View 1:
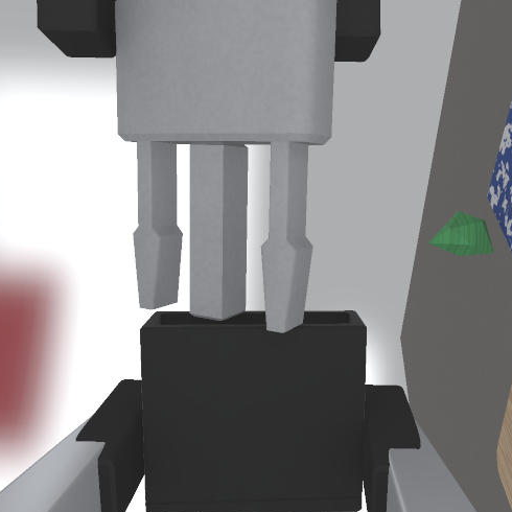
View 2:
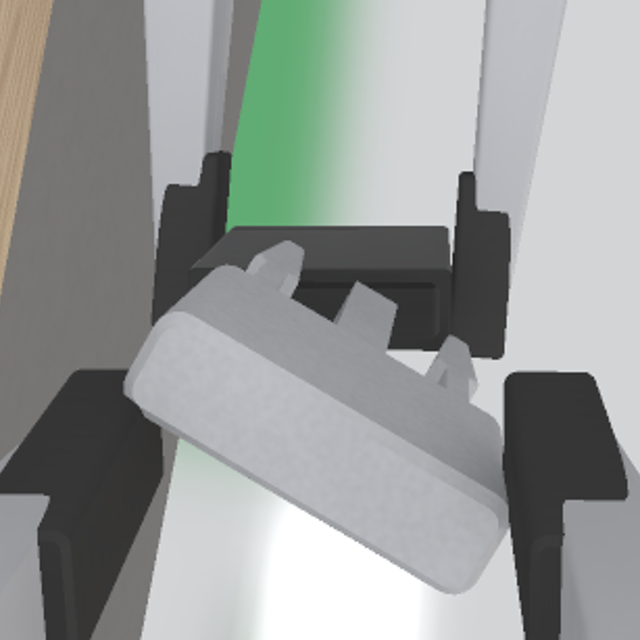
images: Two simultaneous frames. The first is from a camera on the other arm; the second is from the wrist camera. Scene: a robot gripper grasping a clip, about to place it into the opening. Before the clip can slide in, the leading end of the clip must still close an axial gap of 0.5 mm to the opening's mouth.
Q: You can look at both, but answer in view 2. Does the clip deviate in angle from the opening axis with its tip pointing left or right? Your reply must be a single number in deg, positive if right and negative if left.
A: +1.4

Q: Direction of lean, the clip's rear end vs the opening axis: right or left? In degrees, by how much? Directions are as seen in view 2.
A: left, 1.4°

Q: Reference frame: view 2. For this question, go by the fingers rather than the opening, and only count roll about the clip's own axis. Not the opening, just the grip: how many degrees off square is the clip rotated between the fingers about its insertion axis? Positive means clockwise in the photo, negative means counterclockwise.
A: 30.1°

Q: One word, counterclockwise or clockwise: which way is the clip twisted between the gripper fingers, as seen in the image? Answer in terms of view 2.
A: clockwise

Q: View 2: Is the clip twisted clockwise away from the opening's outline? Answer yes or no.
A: Yes

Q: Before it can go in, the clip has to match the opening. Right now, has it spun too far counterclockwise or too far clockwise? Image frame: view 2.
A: clockwise

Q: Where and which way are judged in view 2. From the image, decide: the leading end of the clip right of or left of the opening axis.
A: right

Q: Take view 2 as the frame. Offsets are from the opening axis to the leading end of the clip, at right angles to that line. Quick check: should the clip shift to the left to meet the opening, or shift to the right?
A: It should shift to the left.
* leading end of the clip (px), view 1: (218, 314)
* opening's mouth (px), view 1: (255, 318)
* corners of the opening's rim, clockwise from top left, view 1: (161, 313), (348, 312), (355, 323), (152, 324)
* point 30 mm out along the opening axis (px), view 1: (255, 120)
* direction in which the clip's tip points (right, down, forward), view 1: [-0.03, 0.99, 0.16]
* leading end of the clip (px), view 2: (364, 314)
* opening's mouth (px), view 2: (318, 310)
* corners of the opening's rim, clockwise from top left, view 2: (199, 281), (438, 282), (438, 339), (200, 337)
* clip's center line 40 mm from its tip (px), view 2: (324, 426)
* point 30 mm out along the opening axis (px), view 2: (284, 390)
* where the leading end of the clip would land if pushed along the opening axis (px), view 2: (364, 312)
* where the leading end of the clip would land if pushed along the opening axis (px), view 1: (218, 317)

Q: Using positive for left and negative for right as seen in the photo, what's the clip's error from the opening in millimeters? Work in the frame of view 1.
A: +5.8 mm

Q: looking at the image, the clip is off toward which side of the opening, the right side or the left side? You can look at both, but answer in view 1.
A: the left side

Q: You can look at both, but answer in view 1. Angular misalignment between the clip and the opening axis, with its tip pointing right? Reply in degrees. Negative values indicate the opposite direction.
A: -1.1
